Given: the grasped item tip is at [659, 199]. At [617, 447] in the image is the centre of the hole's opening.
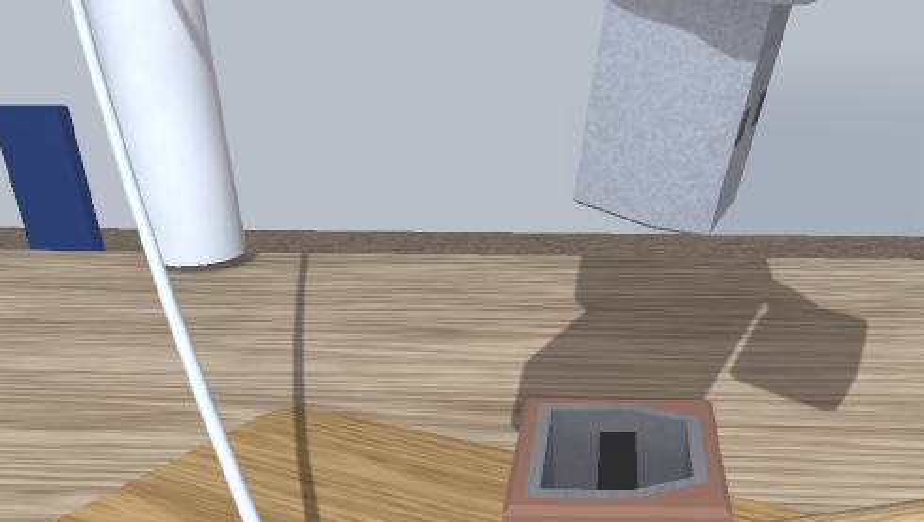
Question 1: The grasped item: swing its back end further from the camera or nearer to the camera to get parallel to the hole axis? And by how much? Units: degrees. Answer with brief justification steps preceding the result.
If it were straight, the grasped item would be seen about 75° from end-on
It's seen about 67° from end-on
Its back end leans 75 - 67 = 8° nearer to the camera, so its tip points further from the camera
Answer: Further, 8°

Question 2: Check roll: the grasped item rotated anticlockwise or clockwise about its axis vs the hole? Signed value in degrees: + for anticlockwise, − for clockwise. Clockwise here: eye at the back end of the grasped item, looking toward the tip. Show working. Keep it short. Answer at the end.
Across its tip, its midline runs from [599, 179] to [721, 220]
Matched to the hole, that would run from [595, 187] to [723, 211]
So it's rolled about 20° clockwise
Answer: -20

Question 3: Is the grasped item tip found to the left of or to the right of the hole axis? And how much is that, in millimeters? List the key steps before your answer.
Tip at [659, 199], hole at [617, 447]
Gap along the axis ≈ 11.9 mm
Pushed straight in, it lands at [653, 390]
Its miss has a component of 34.7 px to the right
Scale that way ≈ 16.88 px/mm
Offset = 34.7 / 16.88 = 2.1 mm
Answer: Right, 2.1 mm

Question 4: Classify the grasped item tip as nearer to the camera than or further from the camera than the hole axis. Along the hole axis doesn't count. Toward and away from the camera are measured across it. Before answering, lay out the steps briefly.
Tip at [659, 199], hole at [617, 447]
Gap along the axis ≈ 11.9 mm
Pushed straight in, it lands at [653, 390]
Its miss has a component of 57.0 px further from the camera
Scale that way ≈ 8.14 px/mm
Offset = 57.0 / 8.14 = 7.0 mm
Answer: Further

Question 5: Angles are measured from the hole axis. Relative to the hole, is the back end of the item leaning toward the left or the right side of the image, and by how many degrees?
Toward the right side, 11 degrees

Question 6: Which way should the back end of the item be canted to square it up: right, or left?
It should be canted left.

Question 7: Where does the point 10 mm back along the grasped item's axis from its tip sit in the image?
[705, 6]
